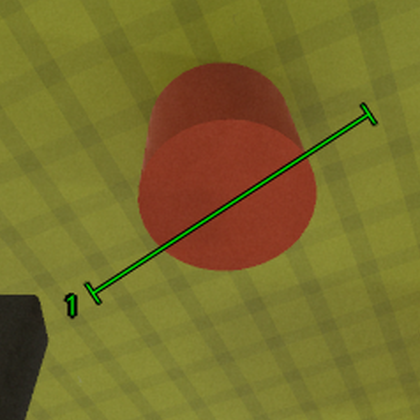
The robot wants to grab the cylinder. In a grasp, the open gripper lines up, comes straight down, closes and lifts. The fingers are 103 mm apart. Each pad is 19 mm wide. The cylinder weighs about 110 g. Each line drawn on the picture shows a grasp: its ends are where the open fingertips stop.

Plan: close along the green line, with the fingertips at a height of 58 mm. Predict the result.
The fingers miss it, and close on air.
